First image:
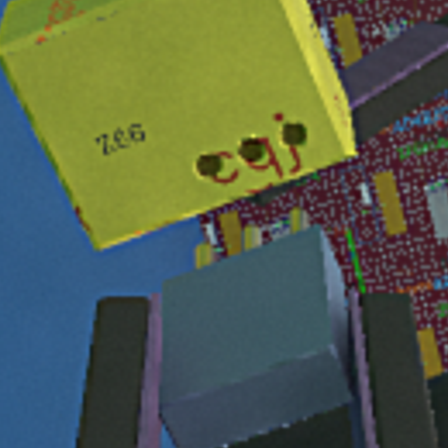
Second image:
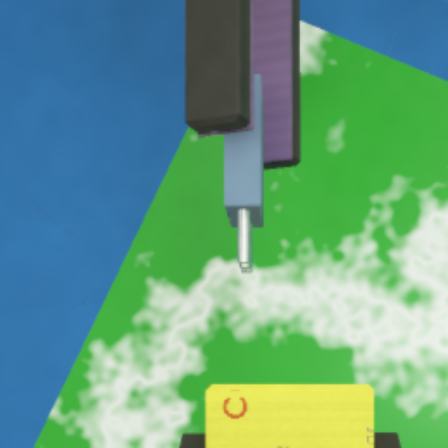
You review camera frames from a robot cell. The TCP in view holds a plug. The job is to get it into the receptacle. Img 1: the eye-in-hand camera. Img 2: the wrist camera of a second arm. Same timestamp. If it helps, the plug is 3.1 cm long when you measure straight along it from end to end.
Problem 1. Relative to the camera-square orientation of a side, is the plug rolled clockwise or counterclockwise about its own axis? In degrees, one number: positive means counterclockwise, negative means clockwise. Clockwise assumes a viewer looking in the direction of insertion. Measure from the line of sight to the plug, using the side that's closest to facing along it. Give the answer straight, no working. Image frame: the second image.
-3
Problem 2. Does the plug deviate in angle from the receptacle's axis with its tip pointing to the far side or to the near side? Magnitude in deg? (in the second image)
0°
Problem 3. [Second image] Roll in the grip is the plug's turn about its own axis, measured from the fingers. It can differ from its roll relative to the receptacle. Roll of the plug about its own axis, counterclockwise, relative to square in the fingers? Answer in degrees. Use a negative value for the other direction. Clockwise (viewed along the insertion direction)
21
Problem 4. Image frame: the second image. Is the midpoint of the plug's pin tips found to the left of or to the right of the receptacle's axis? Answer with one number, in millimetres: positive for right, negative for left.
0.5
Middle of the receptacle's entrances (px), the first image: [250, 151]
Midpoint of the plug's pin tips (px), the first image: [251, 234]
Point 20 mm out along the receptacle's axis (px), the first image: [252, 234]
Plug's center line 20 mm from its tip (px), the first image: [254, 336]
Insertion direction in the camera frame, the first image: [-0.02, -0.46, 0.89]
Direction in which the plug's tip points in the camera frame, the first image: [-0.03, -0.46, 0.89]
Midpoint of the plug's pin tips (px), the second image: [245, 267]
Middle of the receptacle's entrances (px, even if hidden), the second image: [243, 386]
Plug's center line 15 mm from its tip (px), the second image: [245, 182]
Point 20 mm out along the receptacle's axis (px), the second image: [242, 272]
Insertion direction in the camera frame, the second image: [0.00, 1.00, -0.05]
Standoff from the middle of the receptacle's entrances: 20.8 mm
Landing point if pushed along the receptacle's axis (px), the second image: [245, 386]
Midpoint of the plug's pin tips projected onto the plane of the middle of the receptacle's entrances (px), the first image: [249, 147]
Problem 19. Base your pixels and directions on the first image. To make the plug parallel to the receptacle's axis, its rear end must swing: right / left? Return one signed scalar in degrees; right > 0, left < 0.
0
